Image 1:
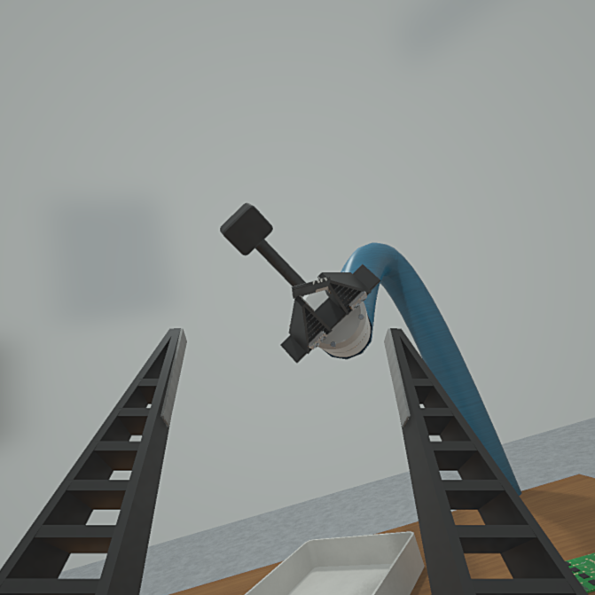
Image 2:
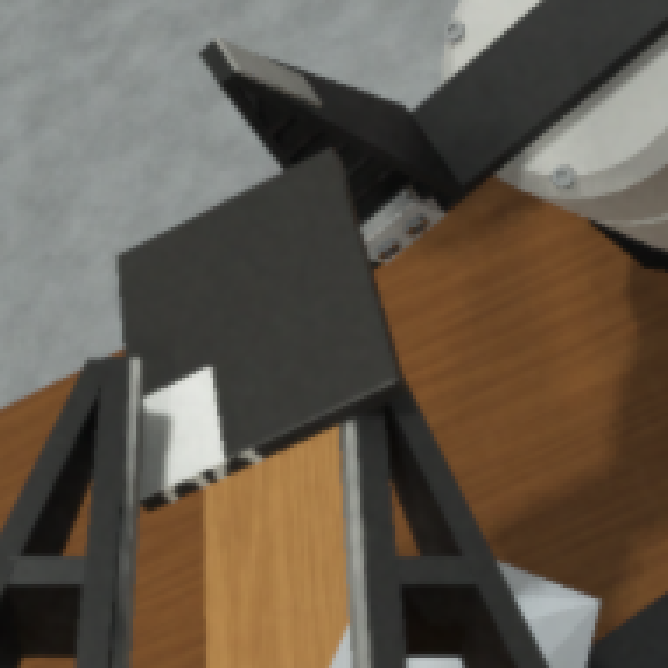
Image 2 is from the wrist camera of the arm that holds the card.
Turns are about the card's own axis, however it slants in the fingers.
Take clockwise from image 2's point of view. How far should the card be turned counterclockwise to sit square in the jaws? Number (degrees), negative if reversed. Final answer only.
-28

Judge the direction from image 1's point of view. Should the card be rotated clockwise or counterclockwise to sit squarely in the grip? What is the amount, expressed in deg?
Counterclockwise, 28°
